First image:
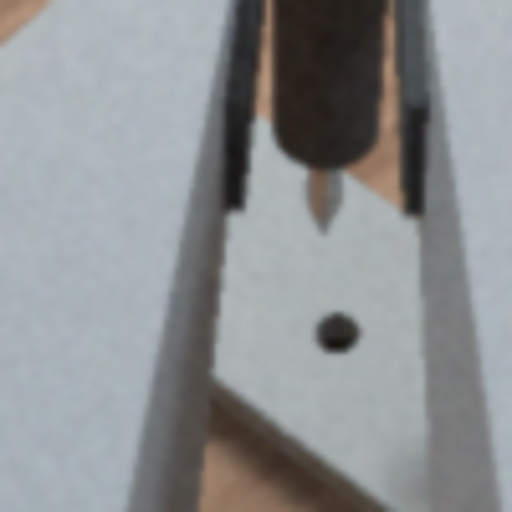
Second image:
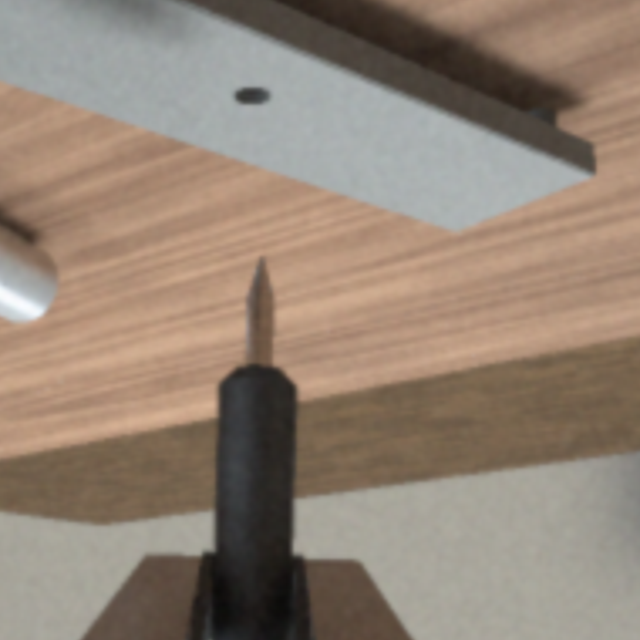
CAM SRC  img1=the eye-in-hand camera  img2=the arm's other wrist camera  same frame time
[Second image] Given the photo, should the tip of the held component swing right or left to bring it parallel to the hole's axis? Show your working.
Tip at [261, 256]
30 mm back along its center line: [254, 502]
If it were straight, that would be at [267, 500]
The difference has a component of 12.3 px left
At about 8.35 px/mm, that's 12.3 / 8.35 = 1.5 mm
Its rear end leans asin(1.5 / 30) = 3° that way, so its tip points right
So: left
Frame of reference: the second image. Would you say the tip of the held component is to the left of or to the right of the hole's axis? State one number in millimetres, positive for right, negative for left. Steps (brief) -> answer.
Tip at [261, 256], hole at [252, 96]
Gap along the axis ≈ 20.8 mm
Pushed straight in, it lands at [258, 92]
Its miss has a component of 6.1 px right
Scale that way ≈ 8.11 px/mm
Offset = 6.1 / 8.11 = 0.8 mm
So: 0.8
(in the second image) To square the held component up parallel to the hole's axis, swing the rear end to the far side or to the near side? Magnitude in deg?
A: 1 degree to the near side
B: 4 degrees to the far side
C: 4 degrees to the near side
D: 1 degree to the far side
C
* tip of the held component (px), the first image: [323, 232]
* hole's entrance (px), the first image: [337, 333]
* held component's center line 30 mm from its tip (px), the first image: [329, 19]
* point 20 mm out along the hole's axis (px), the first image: [331, 229]
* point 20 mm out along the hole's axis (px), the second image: [255, 252]
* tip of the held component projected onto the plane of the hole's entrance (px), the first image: [329, 341]
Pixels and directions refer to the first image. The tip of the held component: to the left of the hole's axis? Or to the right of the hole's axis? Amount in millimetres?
left, 0.8 mm
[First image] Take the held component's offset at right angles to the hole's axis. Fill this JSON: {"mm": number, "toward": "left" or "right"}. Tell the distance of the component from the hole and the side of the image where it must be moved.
{"mm": 0.8, "toward": "right"}
